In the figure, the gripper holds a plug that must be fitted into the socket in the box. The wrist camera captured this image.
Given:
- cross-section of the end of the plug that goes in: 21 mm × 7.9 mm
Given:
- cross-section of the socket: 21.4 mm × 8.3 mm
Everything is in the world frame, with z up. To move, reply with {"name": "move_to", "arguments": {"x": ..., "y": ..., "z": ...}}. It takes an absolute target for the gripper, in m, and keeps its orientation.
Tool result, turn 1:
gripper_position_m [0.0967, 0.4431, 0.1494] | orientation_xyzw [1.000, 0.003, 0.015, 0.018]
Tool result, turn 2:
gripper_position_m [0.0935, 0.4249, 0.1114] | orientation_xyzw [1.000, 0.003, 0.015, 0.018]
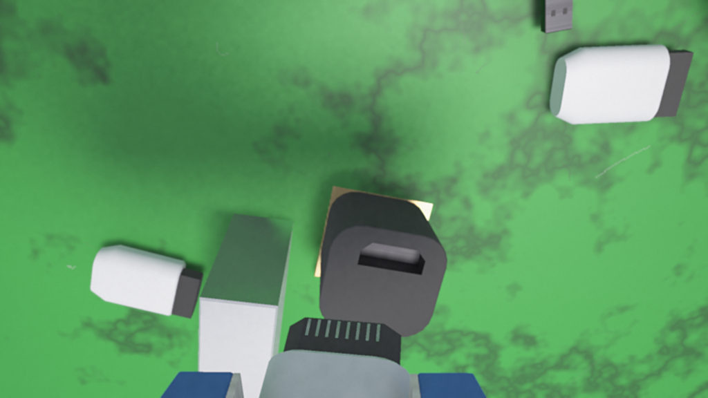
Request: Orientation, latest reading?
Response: [1.000, 0.003, 0.015, 0.018]
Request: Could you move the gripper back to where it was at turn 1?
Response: {"name": "move_to", "arguments": {"x": 0.0967, "y": 0.4431, "z": 0.1494}}
